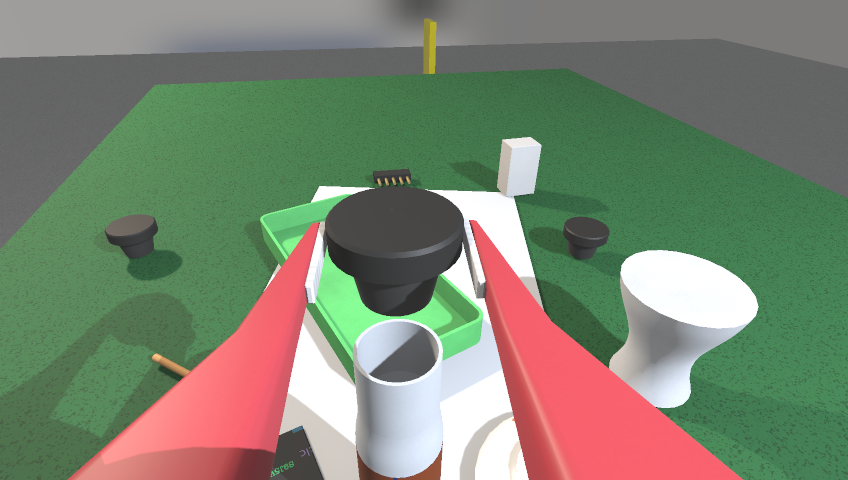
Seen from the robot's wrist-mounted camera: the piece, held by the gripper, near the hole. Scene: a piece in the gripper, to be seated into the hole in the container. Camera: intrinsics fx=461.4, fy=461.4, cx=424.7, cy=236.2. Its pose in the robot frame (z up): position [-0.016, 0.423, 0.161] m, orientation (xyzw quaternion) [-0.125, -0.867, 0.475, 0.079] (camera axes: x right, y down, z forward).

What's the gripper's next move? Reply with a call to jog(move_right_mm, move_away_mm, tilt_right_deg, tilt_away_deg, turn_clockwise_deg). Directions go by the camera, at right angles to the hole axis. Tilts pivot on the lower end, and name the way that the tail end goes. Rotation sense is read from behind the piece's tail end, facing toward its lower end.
jog(0.1, 0.0, 0, 0, 0)
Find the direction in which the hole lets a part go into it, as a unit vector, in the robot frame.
[0.00, 0.00, -1.00]
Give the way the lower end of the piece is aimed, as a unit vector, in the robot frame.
[0.00, 0.00, -1.00]
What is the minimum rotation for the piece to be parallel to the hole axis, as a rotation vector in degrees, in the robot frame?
[0, 0, 0]
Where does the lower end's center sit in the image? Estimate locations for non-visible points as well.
(396, 291)
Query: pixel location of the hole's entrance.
(397, 349)
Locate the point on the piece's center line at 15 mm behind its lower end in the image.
(395, 249)
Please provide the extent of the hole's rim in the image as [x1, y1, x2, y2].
[356, 321, 438, 382]
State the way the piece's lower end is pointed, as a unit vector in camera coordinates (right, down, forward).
[-0.02, 0.84, 0.54]
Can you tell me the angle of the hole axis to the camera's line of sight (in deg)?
44
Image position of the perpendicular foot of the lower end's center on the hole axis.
(396, 291)
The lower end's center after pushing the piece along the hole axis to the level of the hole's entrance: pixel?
(397, 349)
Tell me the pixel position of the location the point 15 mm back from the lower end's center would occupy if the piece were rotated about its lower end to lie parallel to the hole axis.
(395, 249)
